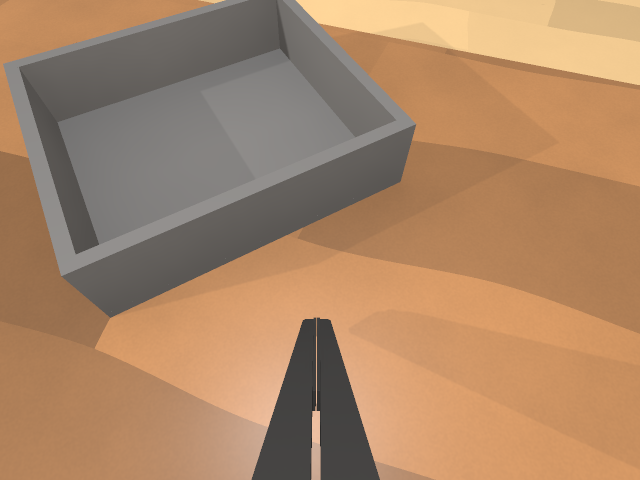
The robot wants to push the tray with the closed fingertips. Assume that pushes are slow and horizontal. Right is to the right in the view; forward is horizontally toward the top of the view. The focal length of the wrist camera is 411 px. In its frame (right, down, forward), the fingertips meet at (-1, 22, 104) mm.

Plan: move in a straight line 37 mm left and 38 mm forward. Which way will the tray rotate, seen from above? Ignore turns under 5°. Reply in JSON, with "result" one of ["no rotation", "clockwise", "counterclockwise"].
{"result": "clockwise"}
